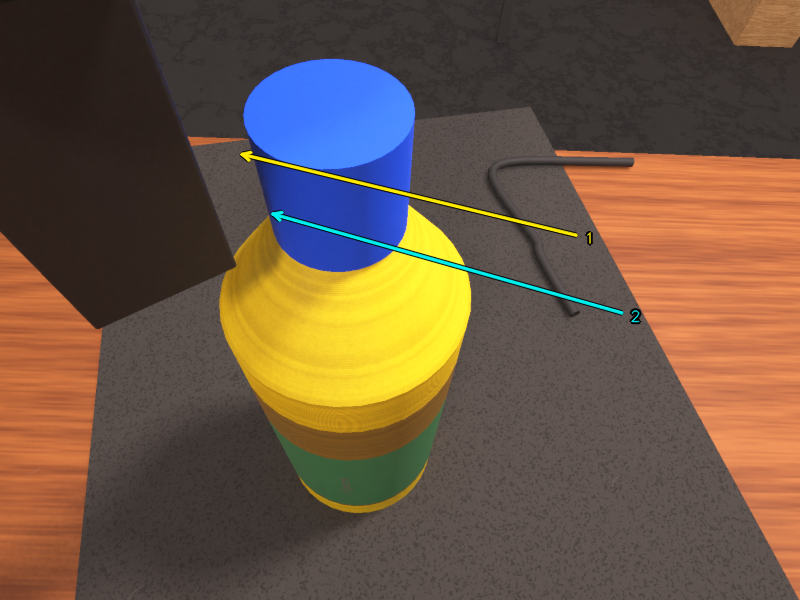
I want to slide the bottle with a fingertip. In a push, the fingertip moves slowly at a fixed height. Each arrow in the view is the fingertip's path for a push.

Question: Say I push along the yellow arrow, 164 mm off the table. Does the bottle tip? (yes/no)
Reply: yes
